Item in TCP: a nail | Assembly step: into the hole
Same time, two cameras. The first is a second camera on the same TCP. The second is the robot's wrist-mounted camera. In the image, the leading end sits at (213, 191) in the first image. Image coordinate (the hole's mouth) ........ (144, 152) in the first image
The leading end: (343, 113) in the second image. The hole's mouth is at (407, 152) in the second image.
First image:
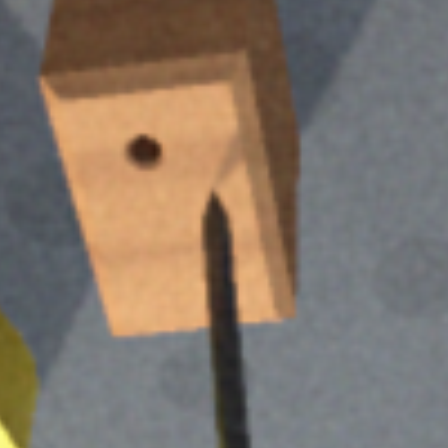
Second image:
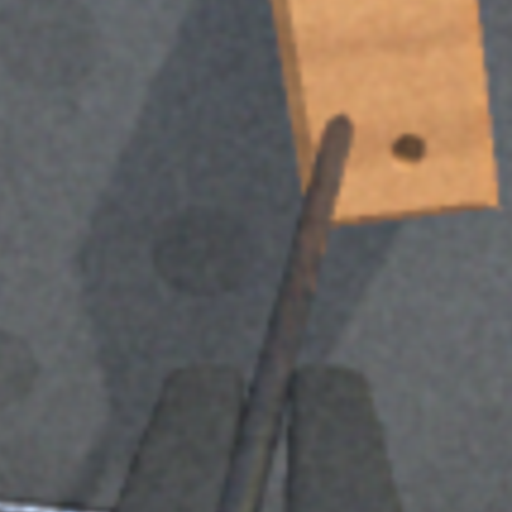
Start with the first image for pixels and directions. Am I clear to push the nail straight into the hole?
No. Tilt the nail's tail end 6 degrees to the left and 4 degrees nearer to the camera, pivoting on its leading end. Move the nail 6 mm to the left and 3 mm nearer to the camera. Then guide it straight in.
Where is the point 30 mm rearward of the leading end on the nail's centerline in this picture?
(233, 440)
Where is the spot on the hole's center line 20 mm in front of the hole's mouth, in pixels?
(128, 297)
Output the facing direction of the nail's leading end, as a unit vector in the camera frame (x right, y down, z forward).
[-0.09, -0.80, 0.59]
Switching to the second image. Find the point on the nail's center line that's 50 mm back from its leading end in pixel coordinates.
(274, 373)
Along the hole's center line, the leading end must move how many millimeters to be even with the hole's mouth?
0 mm
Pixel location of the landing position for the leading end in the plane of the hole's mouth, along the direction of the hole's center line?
(343, 112)
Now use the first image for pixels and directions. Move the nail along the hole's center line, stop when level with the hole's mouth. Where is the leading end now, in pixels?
(213, 190)
